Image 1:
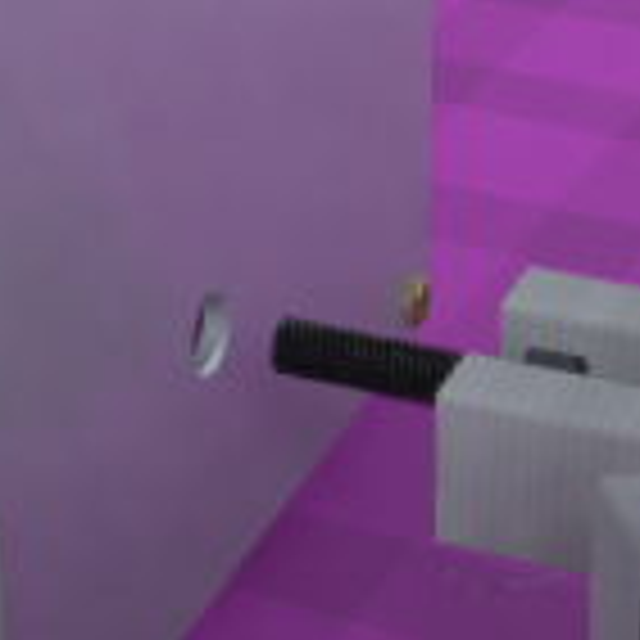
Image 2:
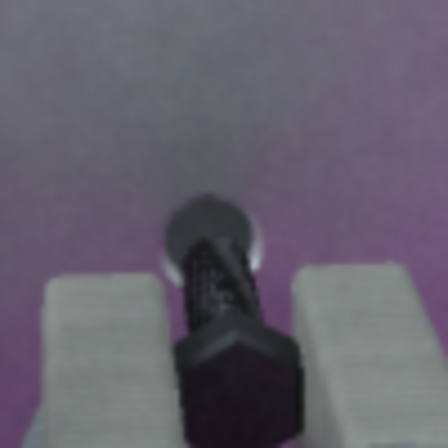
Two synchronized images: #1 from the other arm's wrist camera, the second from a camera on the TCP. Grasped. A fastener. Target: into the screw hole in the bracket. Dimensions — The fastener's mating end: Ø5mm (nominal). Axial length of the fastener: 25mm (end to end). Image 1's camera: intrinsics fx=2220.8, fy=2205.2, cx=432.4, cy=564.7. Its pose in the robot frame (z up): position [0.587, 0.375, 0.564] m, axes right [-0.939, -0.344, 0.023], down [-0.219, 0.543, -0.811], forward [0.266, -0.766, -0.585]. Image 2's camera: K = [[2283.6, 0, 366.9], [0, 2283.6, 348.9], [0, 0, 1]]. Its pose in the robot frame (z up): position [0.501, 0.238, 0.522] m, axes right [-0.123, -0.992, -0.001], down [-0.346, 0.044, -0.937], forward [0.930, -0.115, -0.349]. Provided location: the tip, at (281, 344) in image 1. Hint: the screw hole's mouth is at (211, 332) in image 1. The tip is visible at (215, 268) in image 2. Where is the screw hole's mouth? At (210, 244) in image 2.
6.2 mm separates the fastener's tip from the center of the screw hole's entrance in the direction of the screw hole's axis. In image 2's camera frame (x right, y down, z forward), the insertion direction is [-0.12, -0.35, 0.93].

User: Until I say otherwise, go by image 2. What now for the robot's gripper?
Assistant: It's lined up and straight, so slide it straight in.
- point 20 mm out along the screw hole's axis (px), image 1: (438, 379)
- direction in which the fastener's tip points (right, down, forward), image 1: [-0.94, -0.22, 0.27]
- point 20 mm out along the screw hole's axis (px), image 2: (228, 339)
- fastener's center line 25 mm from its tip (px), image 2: (238, 401)
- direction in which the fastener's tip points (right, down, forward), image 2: [-0.12, -0.35, 0.93]
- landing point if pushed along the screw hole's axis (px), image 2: (210, 241)
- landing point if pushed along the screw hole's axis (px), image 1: (211, 329)
